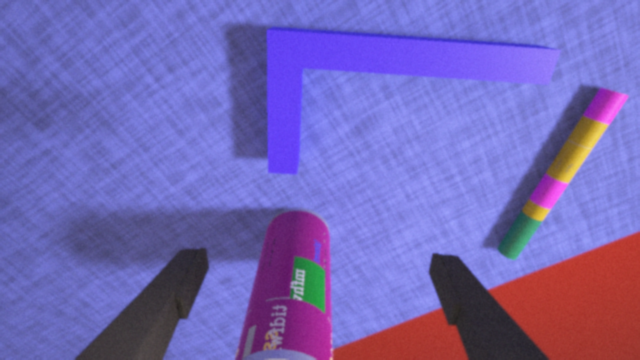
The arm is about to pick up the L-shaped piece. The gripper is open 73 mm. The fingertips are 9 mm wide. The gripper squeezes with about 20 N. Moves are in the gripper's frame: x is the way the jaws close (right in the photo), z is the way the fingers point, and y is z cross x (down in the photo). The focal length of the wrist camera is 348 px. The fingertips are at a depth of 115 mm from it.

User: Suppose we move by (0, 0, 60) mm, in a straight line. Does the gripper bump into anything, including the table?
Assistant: No
